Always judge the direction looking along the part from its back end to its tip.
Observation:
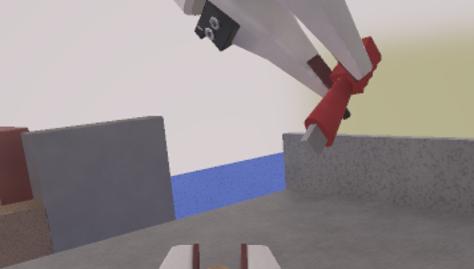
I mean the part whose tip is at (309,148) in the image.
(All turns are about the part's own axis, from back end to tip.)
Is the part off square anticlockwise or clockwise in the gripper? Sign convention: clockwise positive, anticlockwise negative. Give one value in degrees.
-28

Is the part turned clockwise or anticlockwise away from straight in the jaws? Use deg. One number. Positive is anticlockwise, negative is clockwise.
28
